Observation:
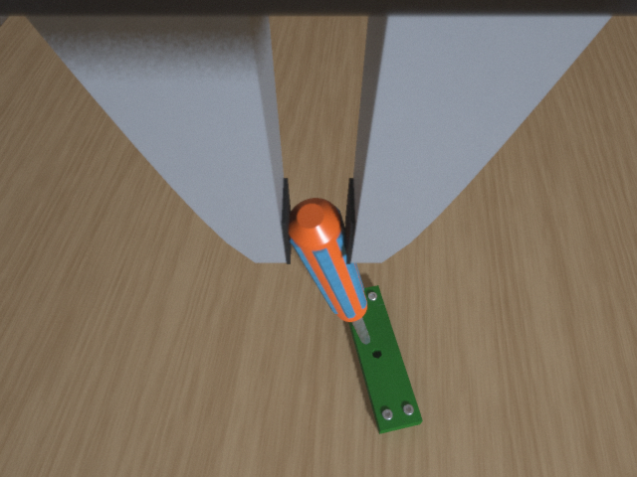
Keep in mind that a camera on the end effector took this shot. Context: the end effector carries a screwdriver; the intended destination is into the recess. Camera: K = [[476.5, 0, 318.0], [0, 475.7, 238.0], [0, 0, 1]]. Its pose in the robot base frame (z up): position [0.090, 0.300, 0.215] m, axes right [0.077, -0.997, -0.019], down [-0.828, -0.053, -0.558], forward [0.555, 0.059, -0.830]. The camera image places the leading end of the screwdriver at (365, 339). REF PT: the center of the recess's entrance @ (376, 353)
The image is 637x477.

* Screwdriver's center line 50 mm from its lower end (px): (353, 311)
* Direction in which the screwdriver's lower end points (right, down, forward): [0.18, 0.39, 0.90]
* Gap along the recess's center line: 7.5 mm
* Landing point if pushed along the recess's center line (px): (364, 346)
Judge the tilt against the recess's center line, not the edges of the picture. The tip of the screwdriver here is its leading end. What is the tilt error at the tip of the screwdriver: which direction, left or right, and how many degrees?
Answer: Right, 6°
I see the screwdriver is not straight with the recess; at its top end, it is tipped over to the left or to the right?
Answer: It is tipped to the left.
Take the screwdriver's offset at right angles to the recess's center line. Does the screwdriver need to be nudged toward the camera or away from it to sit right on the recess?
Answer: Toward it
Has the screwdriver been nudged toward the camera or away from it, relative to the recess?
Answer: Away from it
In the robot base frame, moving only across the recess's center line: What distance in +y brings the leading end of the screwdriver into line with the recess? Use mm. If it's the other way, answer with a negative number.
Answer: -5.5
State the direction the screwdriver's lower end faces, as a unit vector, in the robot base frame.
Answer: [0.19, -0.14, -0.97]
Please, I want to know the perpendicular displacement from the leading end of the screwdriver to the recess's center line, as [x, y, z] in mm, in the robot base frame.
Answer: [-3.0, -5.5, 0.0]
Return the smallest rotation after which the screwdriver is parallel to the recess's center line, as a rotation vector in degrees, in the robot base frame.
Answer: [8, 11, 0]
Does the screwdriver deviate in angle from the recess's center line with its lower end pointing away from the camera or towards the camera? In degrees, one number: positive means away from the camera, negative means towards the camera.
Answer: 13
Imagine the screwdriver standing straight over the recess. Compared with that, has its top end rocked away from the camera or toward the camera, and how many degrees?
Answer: Toward the camera, 13 degrees.
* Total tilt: 14°
